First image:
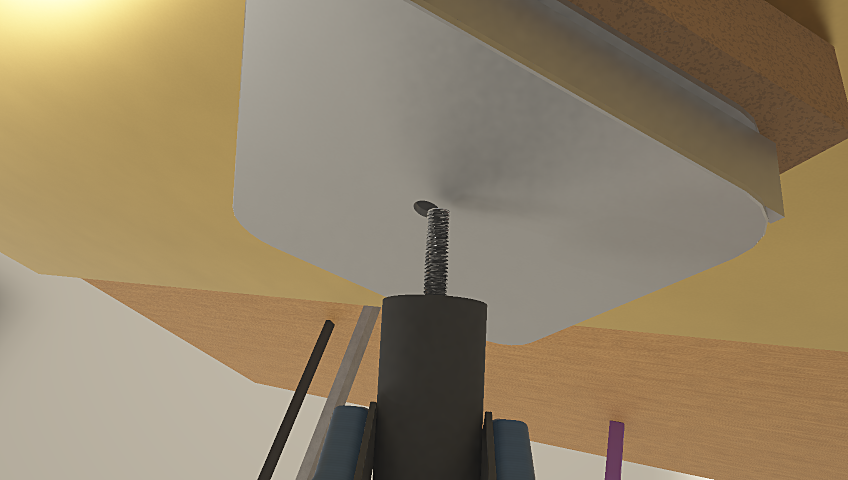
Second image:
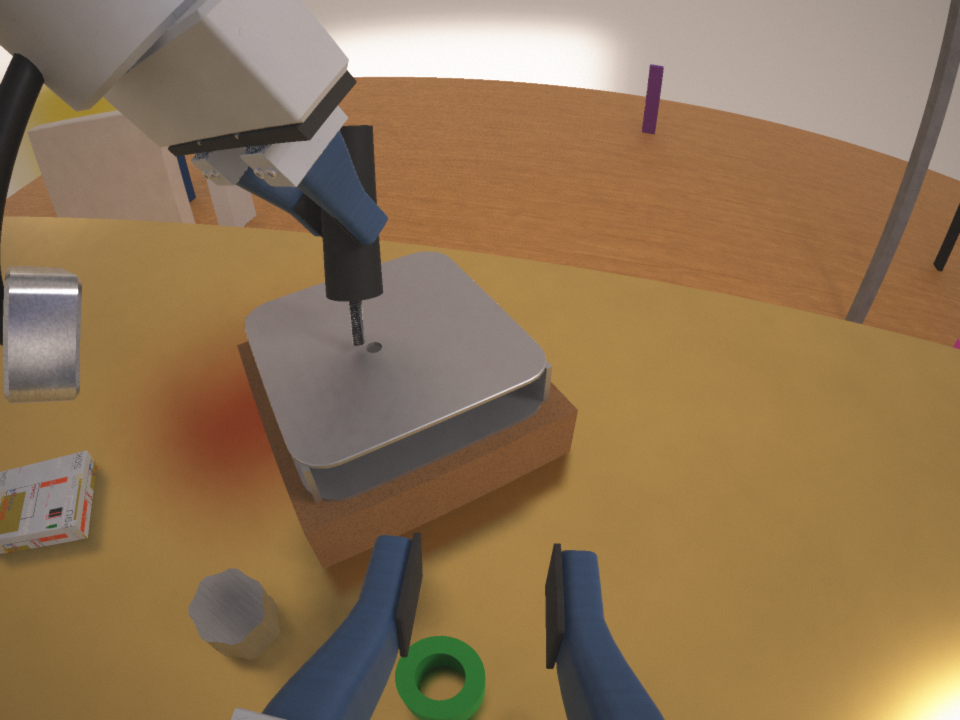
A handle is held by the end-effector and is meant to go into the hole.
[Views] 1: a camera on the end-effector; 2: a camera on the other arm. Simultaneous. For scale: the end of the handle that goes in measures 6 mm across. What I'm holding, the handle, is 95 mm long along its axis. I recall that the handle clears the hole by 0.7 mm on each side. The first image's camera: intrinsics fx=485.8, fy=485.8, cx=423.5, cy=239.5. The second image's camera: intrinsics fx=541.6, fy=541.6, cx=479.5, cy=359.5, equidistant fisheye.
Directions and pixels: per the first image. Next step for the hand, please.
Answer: Swing the handle's rear end 15.4 deg left and 14.3 deg toward the camera, pivoting on its leading end. Shift the handle 3.2 mm left and 5.7 mm away from the camera. Then push it straight in.
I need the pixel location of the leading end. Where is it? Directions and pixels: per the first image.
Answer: (439, 211)
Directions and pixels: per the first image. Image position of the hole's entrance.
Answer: (426, 209)
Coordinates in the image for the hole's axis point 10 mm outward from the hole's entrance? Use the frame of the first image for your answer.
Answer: (415, 239)
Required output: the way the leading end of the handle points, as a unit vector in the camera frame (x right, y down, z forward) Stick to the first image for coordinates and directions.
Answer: [0.05, -0.96, 0.27]
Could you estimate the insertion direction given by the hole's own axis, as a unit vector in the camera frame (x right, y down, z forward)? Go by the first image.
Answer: [0.28, -0.81, 0.51]
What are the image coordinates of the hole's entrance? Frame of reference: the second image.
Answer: (374, 347)
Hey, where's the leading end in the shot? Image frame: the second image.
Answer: (358, 344)
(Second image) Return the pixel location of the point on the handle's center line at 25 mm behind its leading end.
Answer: (354, 290)
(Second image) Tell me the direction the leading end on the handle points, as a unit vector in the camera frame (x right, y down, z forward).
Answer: [0.01, 0.93, 0.37]
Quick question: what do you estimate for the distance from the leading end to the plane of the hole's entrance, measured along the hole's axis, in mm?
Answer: 3.2
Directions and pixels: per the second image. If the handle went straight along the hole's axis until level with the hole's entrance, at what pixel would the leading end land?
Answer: (359, 349)
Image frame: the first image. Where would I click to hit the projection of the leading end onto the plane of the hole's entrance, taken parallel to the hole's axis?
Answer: (442, 201)
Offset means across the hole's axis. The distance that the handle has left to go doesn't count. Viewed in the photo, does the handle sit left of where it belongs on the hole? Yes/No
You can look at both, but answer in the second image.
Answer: Yes
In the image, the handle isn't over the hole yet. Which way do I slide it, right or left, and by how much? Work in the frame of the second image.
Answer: Right, 6.5 mm
